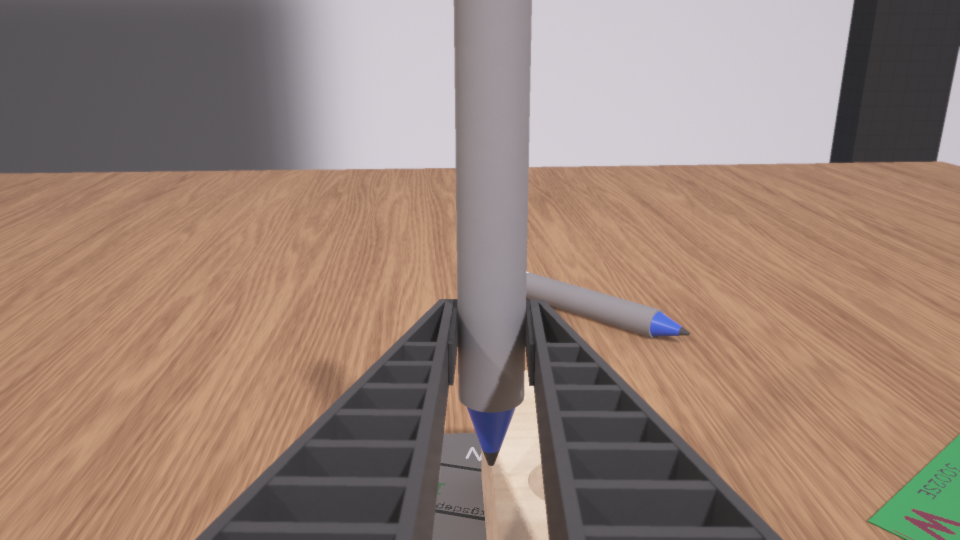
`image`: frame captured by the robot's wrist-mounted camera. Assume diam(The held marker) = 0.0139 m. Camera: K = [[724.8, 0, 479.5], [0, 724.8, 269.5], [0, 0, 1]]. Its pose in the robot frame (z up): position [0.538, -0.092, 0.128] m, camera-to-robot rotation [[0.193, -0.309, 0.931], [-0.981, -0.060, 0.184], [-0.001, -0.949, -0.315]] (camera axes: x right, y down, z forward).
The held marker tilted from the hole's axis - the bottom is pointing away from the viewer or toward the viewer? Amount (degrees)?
0.0°
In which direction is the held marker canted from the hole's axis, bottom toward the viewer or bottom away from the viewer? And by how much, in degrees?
0.0°
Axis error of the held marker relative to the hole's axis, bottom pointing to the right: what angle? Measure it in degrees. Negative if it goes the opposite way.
0.1
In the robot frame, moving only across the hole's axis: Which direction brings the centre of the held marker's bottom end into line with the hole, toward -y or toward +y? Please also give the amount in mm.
17 mm -y
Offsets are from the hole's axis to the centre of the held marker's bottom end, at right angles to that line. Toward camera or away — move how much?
3 mm away from the camera.
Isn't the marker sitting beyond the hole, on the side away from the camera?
No
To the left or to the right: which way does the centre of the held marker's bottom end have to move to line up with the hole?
right
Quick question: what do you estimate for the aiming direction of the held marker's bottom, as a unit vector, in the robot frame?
[0.00, 0.00, -1.00]
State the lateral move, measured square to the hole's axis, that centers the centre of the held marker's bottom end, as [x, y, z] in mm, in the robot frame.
[5.2, -16.8, 0.0]
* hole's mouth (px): x=569, y=481
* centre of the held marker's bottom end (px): x=491, y=464
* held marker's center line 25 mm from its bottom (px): x=491, y=360
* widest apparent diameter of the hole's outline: 83 px
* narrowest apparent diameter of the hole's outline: 48 px
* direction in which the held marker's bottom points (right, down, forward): [0.00, 0.95, 0.31]
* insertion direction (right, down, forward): [0.00, 0.95, 0.32]
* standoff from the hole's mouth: 6 mm
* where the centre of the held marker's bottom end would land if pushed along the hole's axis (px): x=491, y=486
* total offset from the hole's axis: 18 mm
